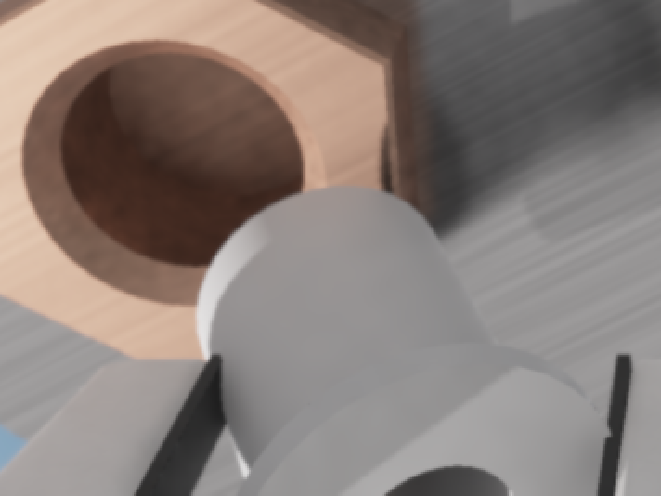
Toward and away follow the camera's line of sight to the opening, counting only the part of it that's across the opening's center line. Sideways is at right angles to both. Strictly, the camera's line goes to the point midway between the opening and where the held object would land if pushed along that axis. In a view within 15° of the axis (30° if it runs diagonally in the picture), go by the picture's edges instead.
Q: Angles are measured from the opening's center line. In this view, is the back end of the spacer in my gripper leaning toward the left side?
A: No
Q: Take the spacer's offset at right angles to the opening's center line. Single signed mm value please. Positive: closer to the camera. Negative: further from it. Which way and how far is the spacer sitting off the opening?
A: -1.0
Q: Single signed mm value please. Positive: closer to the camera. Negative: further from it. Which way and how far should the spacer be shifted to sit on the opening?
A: 1.0
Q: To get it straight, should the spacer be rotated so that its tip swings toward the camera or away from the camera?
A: Toward the camera
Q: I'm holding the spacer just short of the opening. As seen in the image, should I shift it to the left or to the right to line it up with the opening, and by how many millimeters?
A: To the left, 12.3 mm
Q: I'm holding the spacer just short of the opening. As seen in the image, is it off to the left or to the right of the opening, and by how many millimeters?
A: To the right, 12.3 mm
